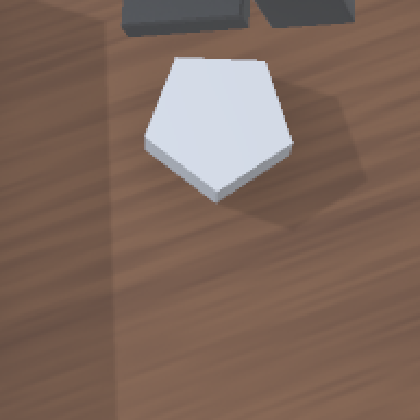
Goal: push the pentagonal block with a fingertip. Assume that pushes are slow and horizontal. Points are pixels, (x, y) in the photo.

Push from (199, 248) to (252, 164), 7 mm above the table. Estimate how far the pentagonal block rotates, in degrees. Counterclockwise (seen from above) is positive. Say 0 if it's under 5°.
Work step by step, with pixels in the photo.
In the photo, it goes mostly up.
The center of mass is at (218, 123).
The push's line passes right of the center of mass.
Pushing up, right of the center of mass, turns it counterclockwise.
Answer: 33
